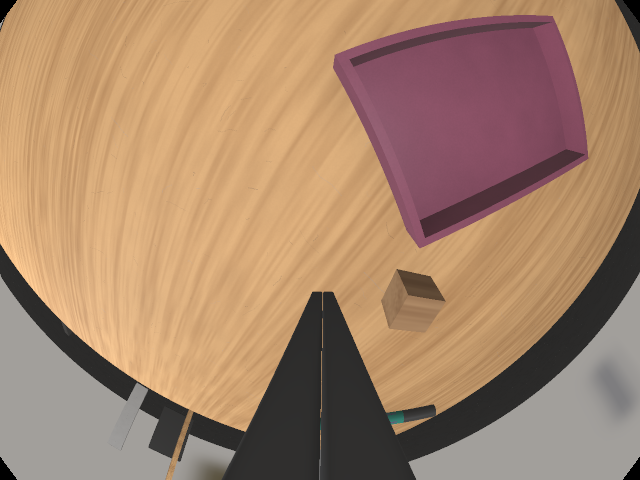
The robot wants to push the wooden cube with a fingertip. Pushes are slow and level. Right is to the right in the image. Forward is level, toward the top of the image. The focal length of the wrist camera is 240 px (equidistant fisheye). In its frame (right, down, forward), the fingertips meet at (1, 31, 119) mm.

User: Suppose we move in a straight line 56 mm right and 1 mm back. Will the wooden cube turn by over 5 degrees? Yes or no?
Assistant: Yes
